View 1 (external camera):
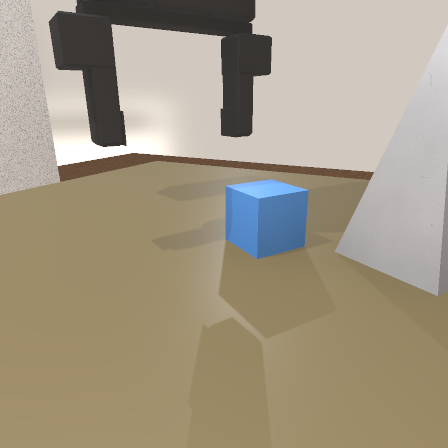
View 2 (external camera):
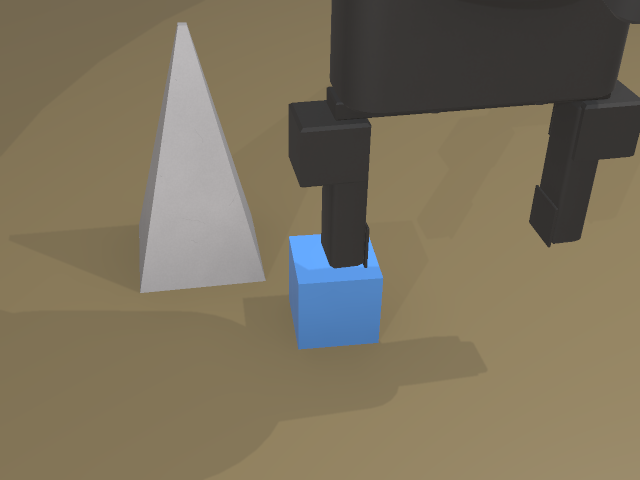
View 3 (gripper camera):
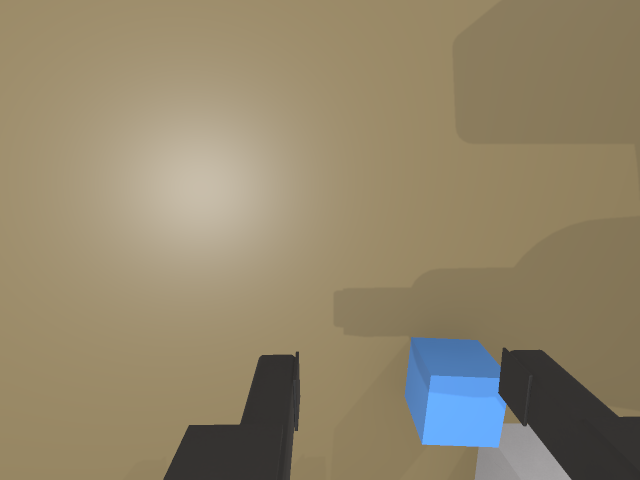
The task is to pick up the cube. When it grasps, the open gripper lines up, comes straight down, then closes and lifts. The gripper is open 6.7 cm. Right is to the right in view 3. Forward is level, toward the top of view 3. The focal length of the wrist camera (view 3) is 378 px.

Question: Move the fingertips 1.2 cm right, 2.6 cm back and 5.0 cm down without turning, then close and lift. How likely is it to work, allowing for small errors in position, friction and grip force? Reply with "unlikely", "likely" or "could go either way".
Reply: unlikely

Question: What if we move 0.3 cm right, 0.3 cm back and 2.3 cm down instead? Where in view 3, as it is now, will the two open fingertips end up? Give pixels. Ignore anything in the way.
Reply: [309, 348] and [479, 345]

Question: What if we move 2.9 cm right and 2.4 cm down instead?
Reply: [375, 339] and [543, 335]

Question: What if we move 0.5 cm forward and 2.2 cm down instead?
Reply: [302, 329] and [474, 326]

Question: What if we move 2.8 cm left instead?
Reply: [216, 374] and [417, 370]

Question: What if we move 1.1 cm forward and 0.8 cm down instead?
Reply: [300, 333] and [492, 330]

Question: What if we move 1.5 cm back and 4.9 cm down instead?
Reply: [304, 343] and [447, 341]
